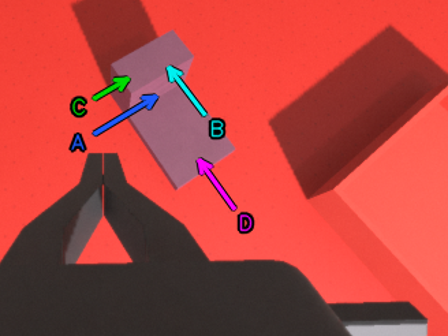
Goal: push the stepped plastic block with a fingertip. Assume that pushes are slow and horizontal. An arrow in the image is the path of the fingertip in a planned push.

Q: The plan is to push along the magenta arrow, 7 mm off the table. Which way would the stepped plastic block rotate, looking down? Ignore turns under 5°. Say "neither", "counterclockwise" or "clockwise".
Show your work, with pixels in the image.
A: The push goes from (233, 208) to (199, 160).
In the image, it goes mostly up.
The center of mass is at (159, 95). Projected to the push's height, it's at (157, 102).
The push's line passes through the center of mass.
Pushing up, through the center of mass, slides it with almost no turn.
Answer: neither
